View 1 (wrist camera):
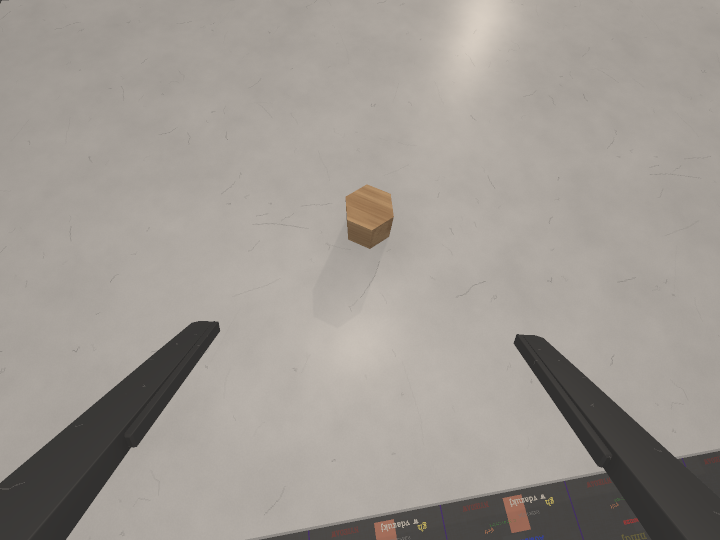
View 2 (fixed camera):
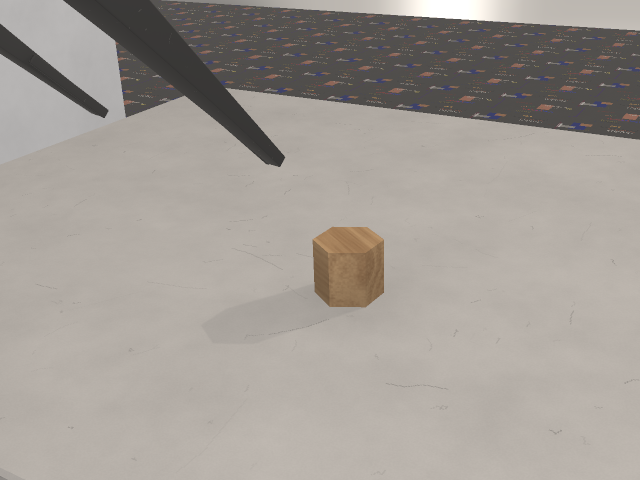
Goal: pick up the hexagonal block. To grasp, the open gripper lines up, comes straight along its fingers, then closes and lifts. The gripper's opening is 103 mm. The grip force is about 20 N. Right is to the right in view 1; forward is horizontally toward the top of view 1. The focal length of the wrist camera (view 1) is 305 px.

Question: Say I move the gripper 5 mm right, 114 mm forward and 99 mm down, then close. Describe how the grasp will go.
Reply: It's held firmly, and lifts cleanly.
